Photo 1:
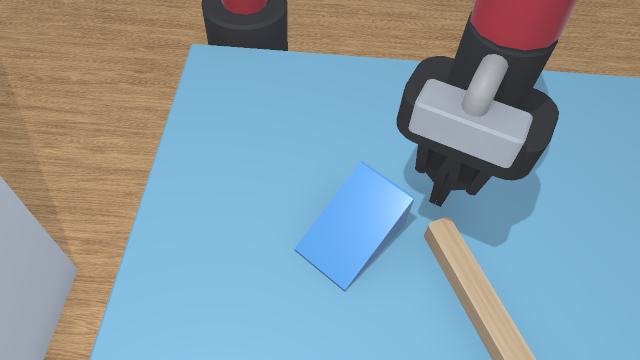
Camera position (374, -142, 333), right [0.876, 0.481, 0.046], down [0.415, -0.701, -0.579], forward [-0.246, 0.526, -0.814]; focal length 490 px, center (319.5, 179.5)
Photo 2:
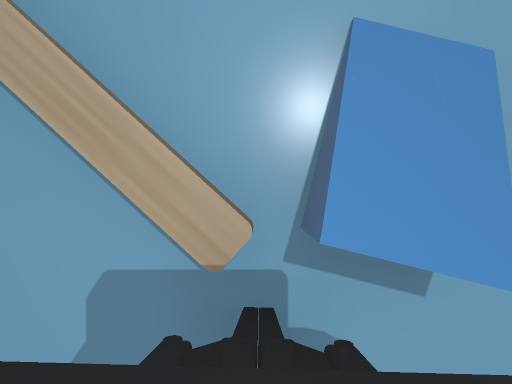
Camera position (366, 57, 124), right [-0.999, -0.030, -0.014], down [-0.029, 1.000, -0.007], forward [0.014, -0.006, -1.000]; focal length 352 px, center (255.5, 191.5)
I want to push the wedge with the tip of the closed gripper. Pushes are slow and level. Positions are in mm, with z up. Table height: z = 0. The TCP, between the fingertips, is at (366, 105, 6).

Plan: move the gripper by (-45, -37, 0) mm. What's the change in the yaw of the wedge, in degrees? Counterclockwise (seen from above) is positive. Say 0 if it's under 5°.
13
